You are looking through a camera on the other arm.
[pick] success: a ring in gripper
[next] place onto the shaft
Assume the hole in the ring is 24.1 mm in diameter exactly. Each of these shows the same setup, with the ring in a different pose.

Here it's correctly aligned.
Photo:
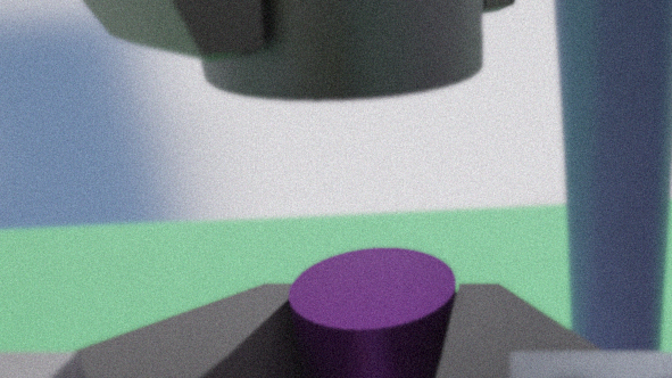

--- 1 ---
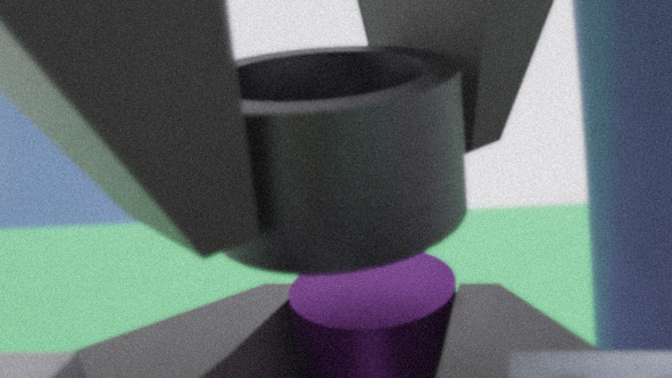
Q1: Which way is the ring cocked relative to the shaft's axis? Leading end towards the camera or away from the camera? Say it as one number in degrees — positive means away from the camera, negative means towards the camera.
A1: 1
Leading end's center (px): (344, 215)
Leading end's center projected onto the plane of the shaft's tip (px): (355, 293)

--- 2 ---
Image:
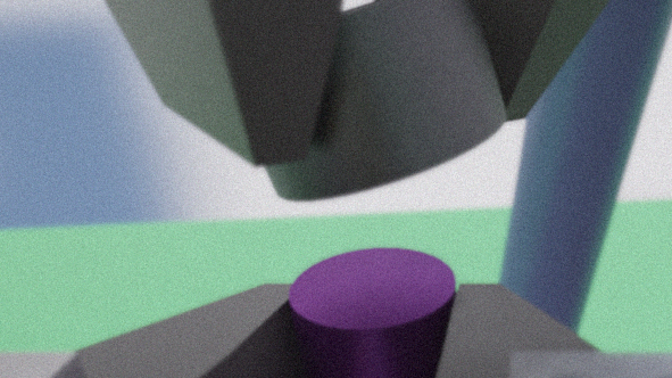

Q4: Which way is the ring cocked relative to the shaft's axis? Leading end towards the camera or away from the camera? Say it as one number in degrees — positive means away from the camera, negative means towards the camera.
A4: -6
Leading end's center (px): (392, 152)
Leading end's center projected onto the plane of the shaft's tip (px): (402, 268)

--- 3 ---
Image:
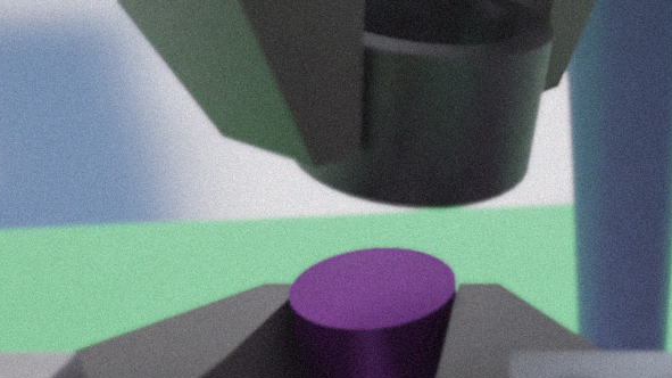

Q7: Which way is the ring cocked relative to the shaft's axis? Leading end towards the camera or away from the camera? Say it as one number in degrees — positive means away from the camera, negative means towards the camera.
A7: 8
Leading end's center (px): (411, 149)
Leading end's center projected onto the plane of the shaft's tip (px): (420, 265)

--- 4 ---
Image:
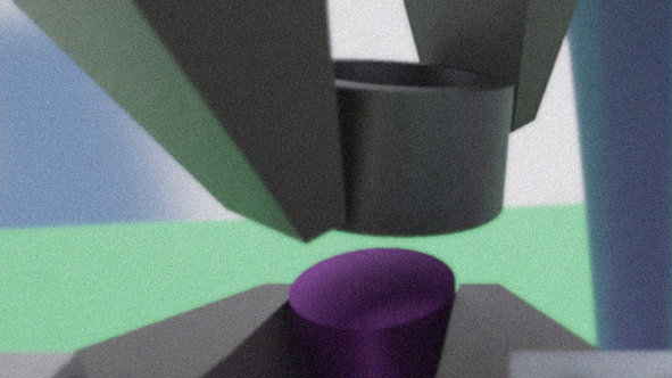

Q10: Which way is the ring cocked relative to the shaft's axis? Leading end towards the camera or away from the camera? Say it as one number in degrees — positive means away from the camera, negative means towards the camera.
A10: -4
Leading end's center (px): (394, 200)
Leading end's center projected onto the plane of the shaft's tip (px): (399, 254)

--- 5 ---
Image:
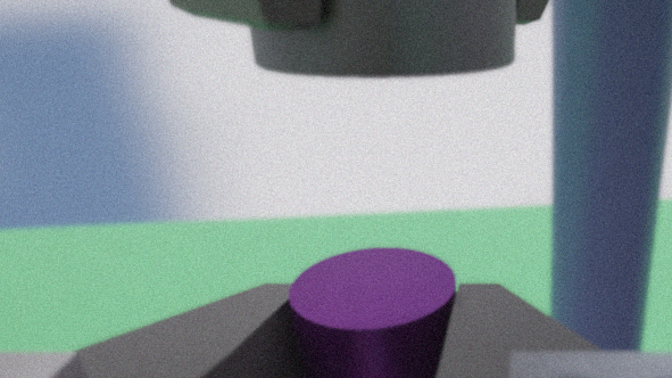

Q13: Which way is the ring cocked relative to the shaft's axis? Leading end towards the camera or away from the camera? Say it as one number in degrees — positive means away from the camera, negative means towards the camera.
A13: -5
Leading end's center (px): (388, 61)
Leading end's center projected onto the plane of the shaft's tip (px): (406, 264)

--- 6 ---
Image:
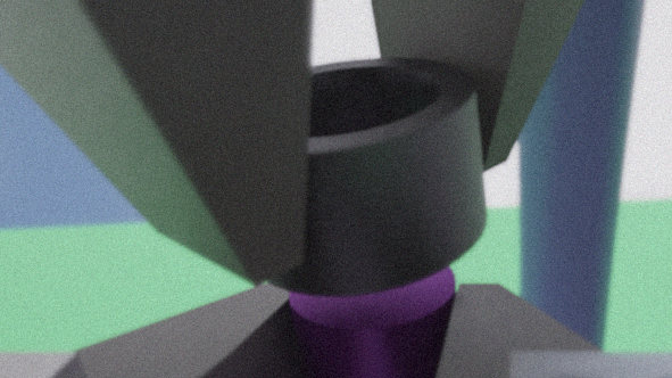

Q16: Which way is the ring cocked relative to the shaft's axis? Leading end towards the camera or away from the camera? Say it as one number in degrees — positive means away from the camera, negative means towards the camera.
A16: 4
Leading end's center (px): (369, 228)
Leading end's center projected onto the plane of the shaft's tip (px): (376, 284)

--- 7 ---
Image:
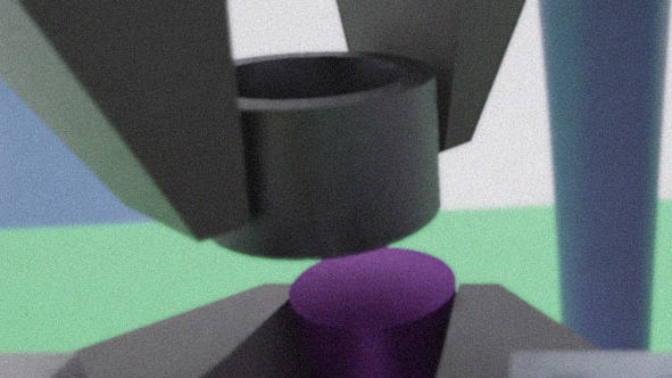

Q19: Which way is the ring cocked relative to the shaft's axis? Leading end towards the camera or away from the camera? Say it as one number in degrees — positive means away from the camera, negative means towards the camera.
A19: 0
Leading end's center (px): (325, 208)
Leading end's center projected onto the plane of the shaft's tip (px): (335, 272)
